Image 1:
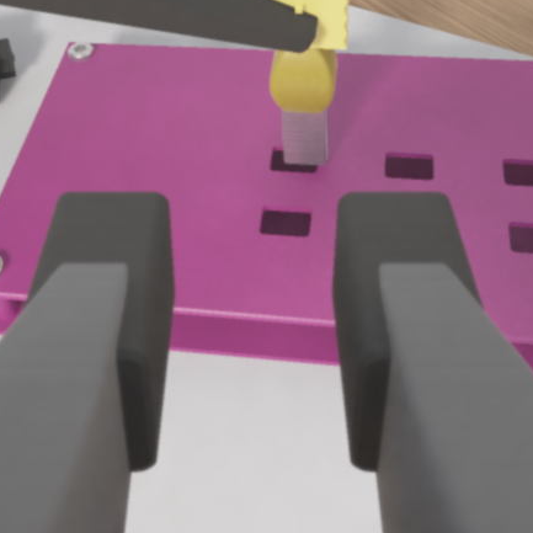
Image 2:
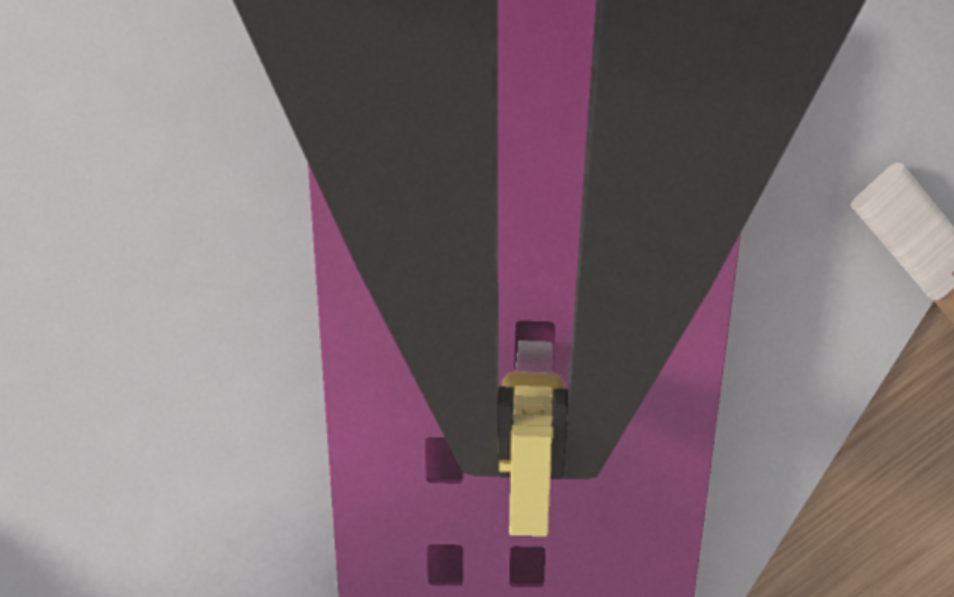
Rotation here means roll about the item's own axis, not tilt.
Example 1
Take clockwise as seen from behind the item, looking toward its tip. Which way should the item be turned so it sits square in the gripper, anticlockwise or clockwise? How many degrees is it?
0°
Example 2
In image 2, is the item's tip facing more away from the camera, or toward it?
Away
